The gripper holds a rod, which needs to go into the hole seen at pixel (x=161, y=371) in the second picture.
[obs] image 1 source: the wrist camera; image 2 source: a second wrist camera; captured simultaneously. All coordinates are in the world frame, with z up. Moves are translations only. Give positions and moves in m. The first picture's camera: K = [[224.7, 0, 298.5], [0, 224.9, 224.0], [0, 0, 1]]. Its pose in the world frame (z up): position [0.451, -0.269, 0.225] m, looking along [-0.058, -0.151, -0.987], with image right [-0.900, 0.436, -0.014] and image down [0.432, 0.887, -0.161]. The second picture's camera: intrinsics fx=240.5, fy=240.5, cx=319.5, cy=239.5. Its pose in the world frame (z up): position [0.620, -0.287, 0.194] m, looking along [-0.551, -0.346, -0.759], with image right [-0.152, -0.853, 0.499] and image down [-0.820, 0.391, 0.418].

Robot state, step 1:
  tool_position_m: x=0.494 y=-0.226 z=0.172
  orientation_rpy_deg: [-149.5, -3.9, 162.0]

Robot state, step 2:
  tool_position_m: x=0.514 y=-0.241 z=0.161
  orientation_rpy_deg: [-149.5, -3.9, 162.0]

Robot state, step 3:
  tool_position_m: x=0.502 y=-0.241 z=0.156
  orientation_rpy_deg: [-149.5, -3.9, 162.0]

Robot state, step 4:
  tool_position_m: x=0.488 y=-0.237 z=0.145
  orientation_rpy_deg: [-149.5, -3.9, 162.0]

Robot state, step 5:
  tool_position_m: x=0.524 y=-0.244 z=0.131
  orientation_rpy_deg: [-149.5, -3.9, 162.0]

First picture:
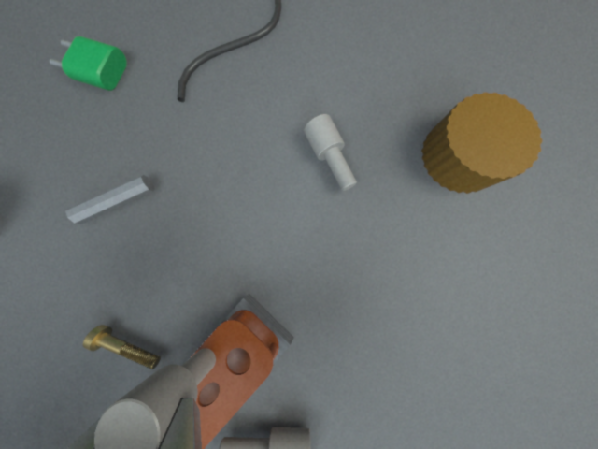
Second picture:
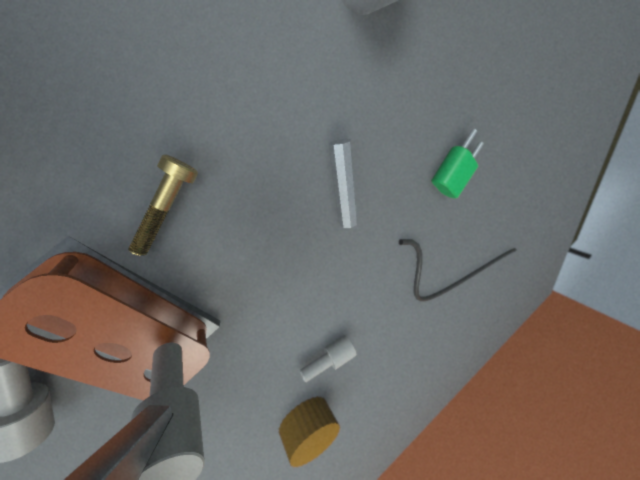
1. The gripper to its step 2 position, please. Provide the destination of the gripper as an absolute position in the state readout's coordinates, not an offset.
x=0.514 y=-0.241 z=0.161
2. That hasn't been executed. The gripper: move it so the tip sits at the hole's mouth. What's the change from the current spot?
x=-0.014 y=0.010 z=-0.004
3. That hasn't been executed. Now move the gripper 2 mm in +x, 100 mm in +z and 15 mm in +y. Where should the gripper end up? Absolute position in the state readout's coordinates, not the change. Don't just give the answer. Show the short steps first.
Now at x=0.524 y=-0.244 z=0.131
Move by x=0.002 y=0.015 z=0.100
x: 0.524 + 0.002 = 0.526
y: -0.244 + 0.015 = -0.229
z: 0.131 + 0.100 = 0.231
Answer: x=0.526 y=-0.229 z=0.231
